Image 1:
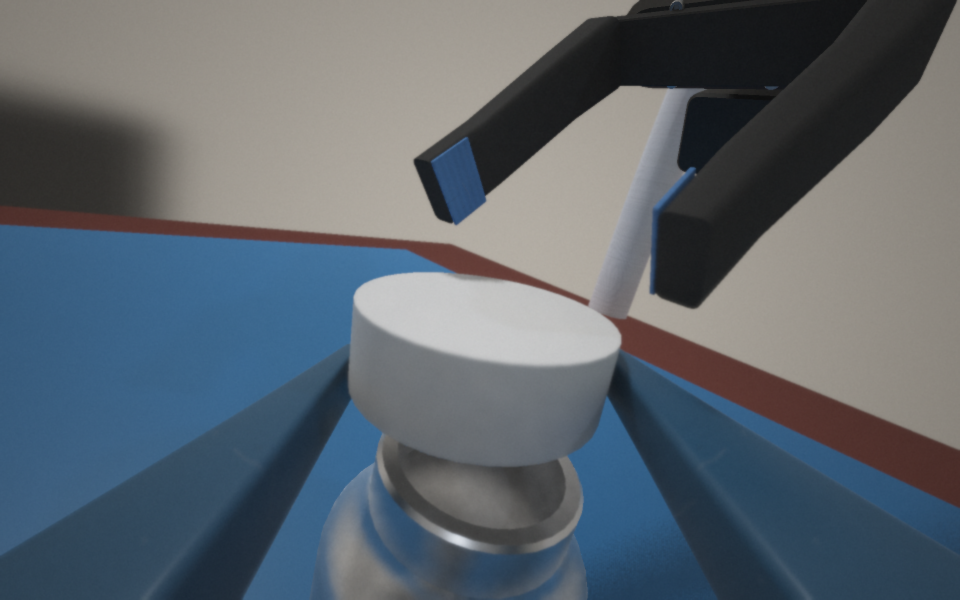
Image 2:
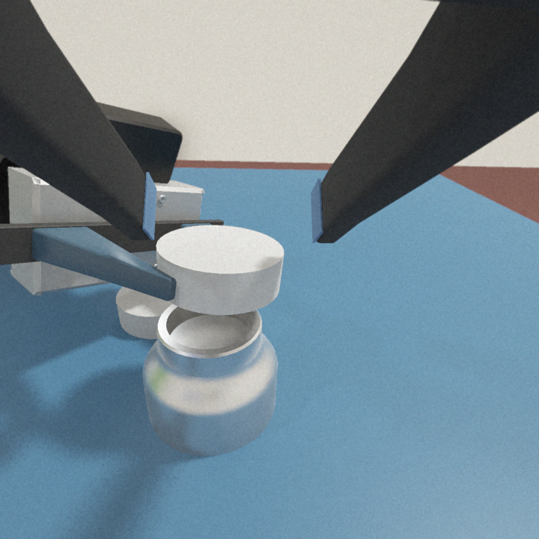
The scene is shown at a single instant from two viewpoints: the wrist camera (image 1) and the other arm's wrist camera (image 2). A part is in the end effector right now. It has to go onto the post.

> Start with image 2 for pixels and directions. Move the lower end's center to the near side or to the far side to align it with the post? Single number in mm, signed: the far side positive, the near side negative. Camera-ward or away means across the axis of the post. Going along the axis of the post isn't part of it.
-3.7
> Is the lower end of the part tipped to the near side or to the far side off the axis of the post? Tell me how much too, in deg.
near side, 3°
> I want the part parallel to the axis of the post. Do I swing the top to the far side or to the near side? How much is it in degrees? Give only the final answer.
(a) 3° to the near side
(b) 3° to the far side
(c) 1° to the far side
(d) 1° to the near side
a
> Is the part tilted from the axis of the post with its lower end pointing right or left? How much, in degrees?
left, 4°
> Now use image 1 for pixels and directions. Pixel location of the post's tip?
(482, 456)
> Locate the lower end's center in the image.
(475, 382)
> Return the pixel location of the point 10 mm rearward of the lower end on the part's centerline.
(482, 342)
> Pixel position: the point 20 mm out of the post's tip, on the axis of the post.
(503, 384)
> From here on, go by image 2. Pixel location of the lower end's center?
(219, 282)
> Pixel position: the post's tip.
(210, 320)
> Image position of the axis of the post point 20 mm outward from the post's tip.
(208, 285)
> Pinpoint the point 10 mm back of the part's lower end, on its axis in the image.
(220, 263)
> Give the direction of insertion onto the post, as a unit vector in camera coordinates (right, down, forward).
[-0.05, 0.87, 0.49]
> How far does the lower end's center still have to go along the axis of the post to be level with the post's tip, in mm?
18.6 mm
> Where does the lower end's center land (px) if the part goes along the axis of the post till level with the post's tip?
(220, 315)
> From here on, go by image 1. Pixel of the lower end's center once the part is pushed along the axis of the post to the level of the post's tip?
(457, 449)
